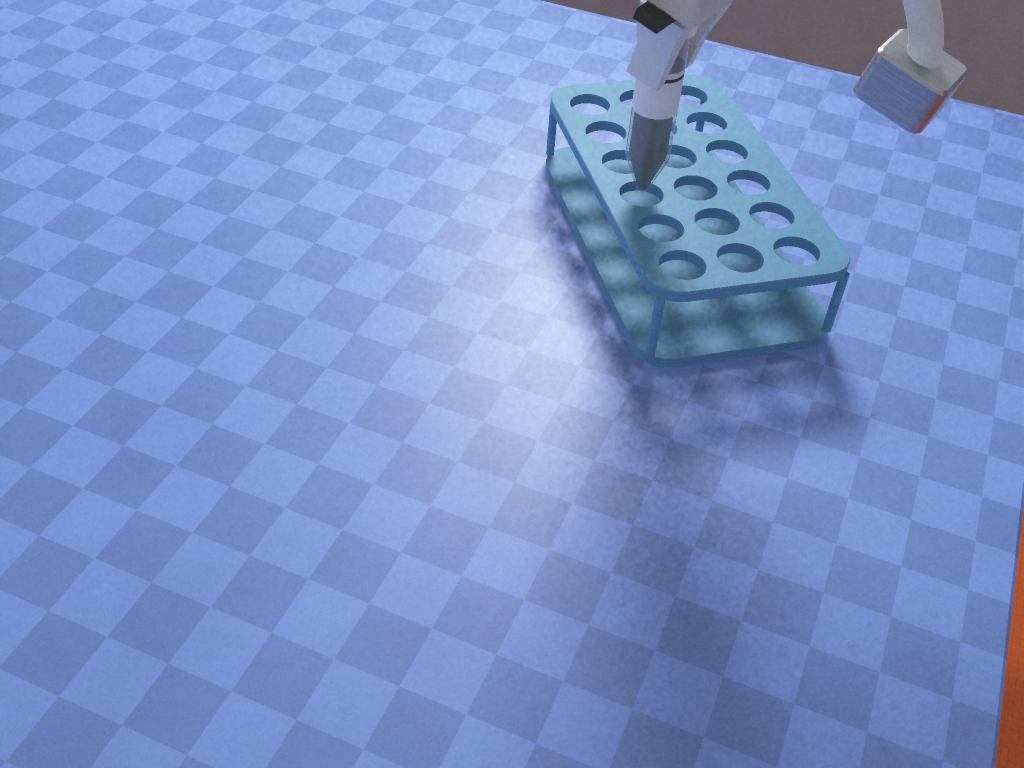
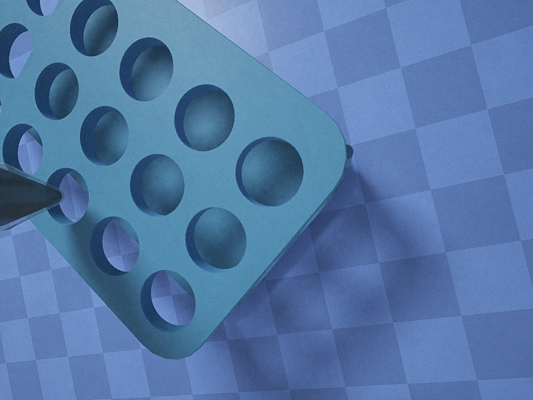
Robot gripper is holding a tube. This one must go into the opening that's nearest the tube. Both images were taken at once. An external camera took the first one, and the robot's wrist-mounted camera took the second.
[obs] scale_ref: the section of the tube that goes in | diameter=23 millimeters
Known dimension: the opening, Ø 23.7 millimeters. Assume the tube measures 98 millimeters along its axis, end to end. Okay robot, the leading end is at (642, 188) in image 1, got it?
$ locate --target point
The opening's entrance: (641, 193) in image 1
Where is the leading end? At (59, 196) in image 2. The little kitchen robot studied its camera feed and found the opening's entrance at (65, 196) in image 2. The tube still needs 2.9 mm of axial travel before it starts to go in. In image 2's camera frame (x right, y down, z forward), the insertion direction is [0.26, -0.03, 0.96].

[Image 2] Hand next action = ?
It's lined up and straight, so slide it straight in.
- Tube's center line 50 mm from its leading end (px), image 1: (655, 104)
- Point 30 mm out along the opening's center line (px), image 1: (649, 144)
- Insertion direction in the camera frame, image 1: [-0.05, 0.72, 0.70]
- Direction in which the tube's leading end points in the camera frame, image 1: [-0.05, 0.72, 0.70]
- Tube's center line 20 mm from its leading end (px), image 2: (2, 196)
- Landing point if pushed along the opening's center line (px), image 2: (65, 196)
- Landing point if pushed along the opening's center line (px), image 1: (641, 193)
